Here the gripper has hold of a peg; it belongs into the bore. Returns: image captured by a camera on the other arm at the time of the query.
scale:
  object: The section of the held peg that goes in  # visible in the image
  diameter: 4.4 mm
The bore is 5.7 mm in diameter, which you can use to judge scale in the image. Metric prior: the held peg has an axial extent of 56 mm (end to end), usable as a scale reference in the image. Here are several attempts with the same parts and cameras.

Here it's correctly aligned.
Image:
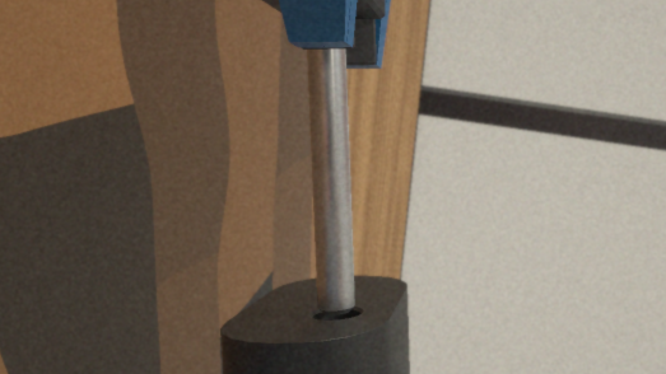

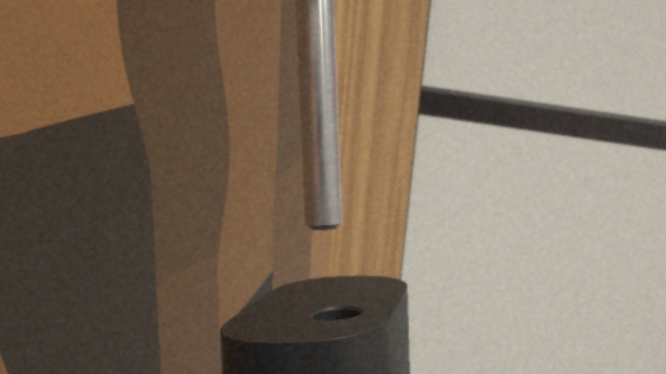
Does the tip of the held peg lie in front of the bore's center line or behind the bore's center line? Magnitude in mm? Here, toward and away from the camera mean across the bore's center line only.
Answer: behind, 2 mm

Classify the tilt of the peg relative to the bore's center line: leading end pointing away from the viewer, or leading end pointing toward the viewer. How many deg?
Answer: 0°
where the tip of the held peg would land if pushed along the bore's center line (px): [327, 309]

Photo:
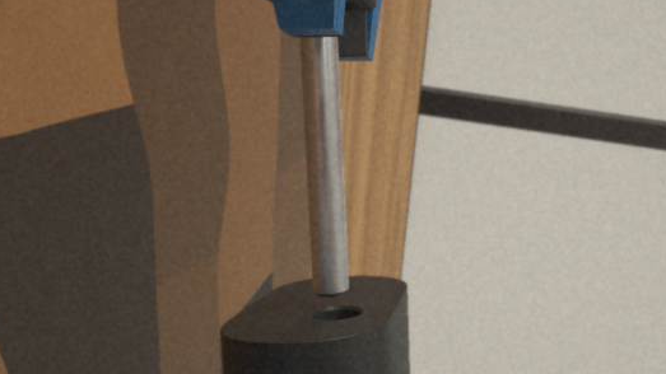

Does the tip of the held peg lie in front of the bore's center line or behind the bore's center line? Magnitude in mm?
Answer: behind, 3 mm

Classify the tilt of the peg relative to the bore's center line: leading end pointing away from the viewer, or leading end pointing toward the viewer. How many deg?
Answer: away, 1°
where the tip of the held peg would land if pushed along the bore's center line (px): [331, 307]

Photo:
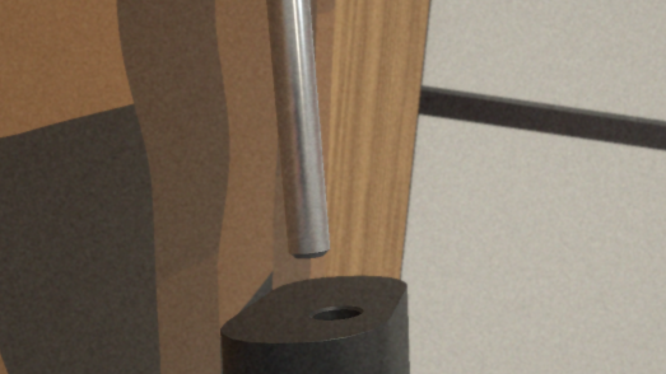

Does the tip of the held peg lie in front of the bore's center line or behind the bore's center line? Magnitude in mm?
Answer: in front, 6 mm

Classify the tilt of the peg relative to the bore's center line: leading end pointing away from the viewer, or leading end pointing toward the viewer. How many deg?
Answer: toward, 1°
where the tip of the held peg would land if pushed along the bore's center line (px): [313, 328]

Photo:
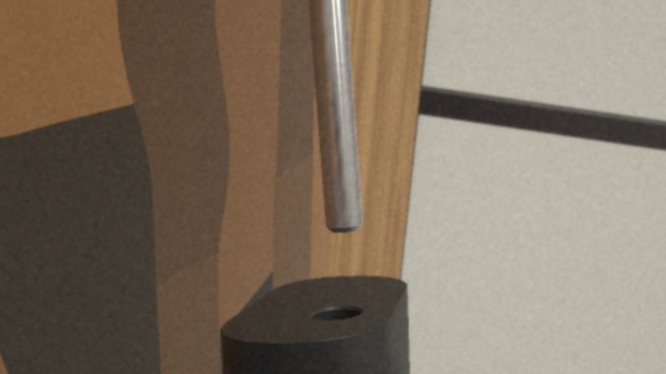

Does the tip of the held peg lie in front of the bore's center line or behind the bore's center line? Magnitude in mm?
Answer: 0 mm

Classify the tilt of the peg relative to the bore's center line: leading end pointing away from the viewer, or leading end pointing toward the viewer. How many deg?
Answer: toward, 1°
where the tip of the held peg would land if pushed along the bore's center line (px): [348, 310]

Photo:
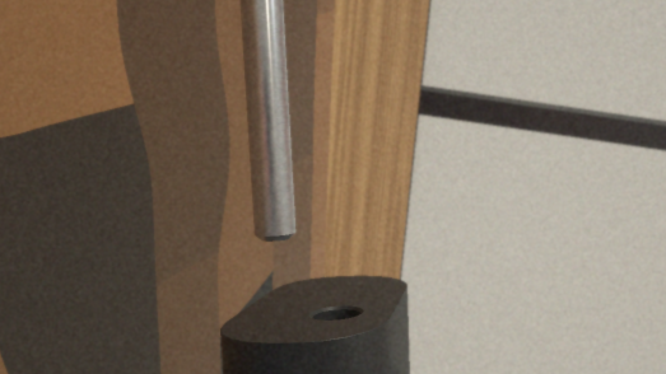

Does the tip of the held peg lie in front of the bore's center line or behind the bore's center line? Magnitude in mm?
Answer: in front, 2 mm
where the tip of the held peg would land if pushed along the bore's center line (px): [279, 323]

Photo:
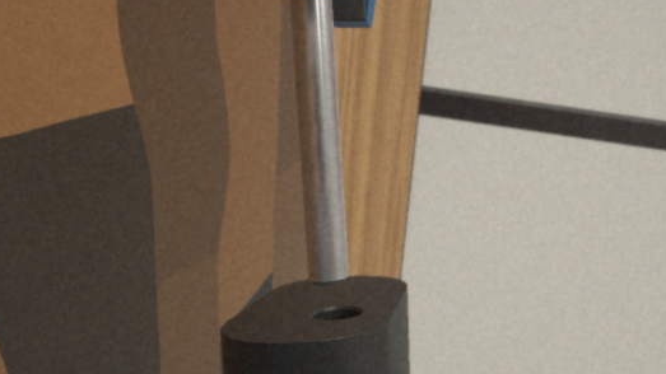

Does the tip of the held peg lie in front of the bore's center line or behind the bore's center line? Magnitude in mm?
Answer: in front, 4 mm

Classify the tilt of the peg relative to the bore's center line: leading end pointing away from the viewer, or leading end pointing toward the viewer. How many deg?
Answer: 0°
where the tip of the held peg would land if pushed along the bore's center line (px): [330, 323]

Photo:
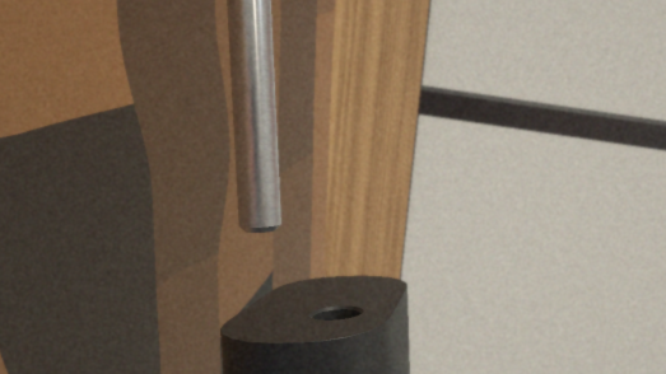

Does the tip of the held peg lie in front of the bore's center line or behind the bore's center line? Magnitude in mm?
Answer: in front, 3 mm

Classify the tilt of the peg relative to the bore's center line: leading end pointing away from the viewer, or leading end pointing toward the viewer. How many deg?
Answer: 0°
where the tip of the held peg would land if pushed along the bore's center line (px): [265, 326]
